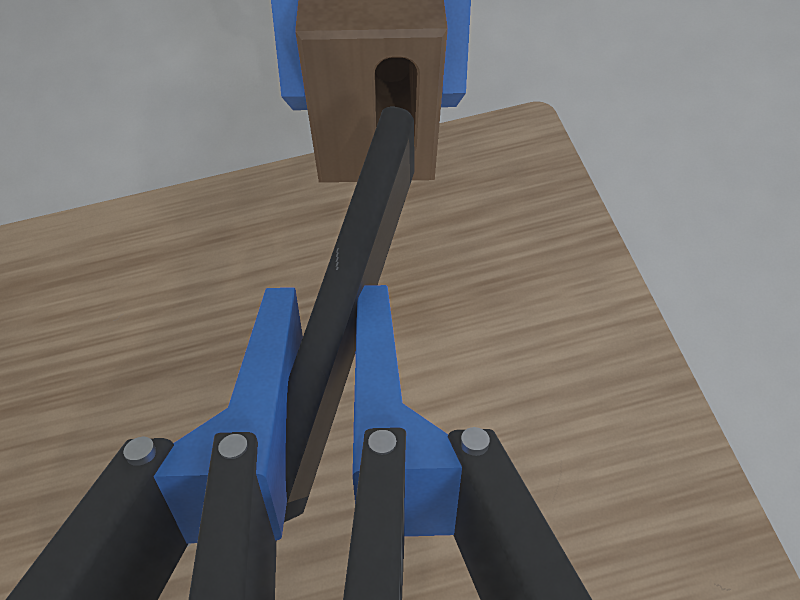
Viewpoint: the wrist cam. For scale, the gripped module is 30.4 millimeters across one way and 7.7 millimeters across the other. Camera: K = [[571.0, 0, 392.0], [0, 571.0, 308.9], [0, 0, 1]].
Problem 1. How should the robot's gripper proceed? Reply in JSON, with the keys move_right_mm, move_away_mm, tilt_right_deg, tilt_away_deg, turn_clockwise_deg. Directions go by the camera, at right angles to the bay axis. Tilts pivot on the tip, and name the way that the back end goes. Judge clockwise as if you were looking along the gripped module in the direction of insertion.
{"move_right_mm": -0.9, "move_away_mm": 8.2, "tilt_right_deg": 19, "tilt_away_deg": -17, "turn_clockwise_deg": 0}
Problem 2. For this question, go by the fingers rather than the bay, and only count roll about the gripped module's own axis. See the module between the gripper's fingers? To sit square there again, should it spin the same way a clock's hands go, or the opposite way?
It should spin the same way as a clock's hands, by 3°.
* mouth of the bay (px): (395, 113)
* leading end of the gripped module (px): (400, 141)
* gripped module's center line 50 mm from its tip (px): (338, 327)
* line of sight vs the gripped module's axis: 61°
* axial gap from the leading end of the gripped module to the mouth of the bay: 20.7 mm
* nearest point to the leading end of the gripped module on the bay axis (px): (398, 165)
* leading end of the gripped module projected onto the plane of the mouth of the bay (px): (397, 88)
